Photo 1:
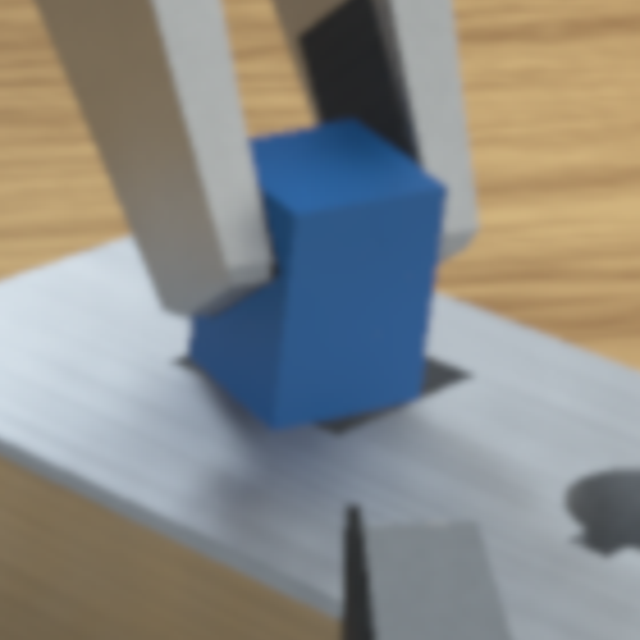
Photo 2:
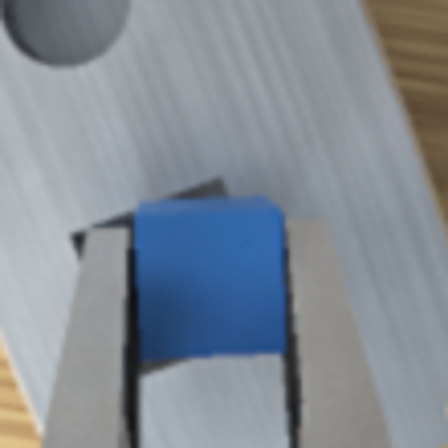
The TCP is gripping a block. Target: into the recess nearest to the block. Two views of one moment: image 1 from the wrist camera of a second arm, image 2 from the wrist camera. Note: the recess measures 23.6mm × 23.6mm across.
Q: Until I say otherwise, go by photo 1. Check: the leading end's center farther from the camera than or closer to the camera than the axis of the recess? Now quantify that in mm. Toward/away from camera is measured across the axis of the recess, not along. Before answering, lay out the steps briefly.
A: Leading end at (302, 377), recess at (322, 368)
Gap along the axis ≈ 0.9 mm
Pushed straight in, it lands at (301, 385)
Its miss has a component of 19.0 px closer to the camera
Scale that way ≈ 3.85 px/mm
Offset = 19.0 / 3.85 = 4.9 mm
Final answer: 4.9 mm closer

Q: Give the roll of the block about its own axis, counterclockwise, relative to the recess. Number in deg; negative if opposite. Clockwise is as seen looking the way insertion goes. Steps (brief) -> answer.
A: Across its leading end, its midline runs from (228, 392) to (373, 363)
Matched to the recess, that would run from (246, 404) to (355, 352)
So it's rolled about 19° clockwise
Final answer: -19

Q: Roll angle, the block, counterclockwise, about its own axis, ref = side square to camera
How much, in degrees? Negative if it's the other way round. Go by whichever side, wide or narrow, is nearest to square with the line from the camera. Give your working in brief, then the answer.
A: Across its leading end, its midline runs from (228, 392) to (373, 363)
Square to the camera, that would run from (217, 368) to (386, 386)
So it's rolled about 34° counterclockwise
Final answer: 34

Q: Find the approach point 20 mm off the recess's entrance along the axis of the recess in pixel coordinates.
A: (342, 194)

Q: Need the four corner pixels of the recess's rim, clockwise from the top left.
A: (167, 361), (308, 306), (476, 375), (338, 436)

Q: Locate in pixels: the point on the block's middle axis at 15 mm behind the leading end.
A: (316, 250)

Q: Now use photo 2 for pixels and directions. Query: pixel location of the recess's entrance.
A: (174, 281)

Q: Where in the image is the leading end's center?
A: (204, 261)

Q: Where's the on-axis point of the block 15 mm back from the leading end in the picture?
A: (208, 274)

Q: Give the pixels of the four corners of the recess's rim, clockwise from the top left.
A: (68, 234), (221, 176), (278, 326), (128, 381)

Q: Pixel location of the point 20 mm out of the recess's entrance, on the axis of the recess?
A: (170, 310)

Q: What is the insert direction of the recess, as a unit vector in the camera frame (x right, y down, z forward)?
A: [0.06, -0.16, 0.99]

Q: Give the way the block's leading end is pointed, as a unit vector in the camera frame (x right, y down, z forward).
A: [0.03, -0.11, 0.99]

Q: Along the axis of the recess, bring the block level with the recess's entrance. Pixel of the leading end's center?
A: (204, 260)
